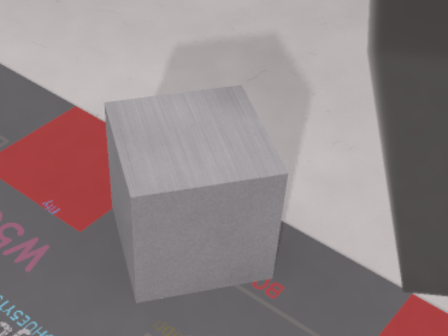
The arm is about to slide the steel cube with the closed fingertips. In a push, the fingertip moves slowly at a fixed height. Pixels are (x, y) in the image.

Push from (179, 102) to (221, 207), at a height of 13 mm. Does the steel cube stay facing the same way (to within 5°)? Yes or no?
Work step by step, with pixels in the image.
In the image, it goes mostly down.
The center of mass is at (189, 192). Projected to the push's height, it's at (189, 216).
The push's line passes right of the center of mass.
Pushing down, right of the center of mass, turns it clockwise.
Answer: No
